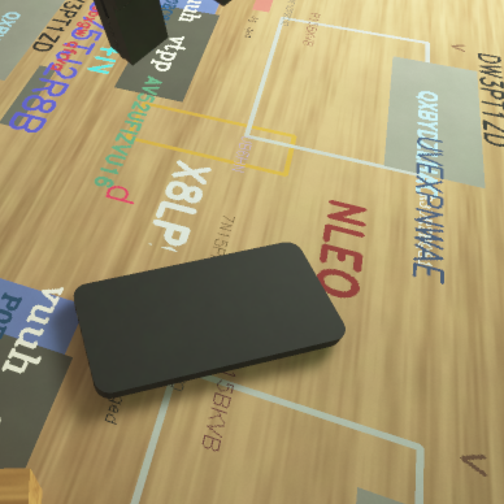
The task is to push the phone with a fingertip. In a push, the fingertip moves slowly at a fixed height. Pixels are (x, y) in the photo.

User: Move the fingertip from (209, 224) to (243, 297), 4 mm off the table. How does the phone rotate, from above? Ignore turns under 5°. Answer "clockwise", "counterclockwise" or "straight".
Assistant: clockwise
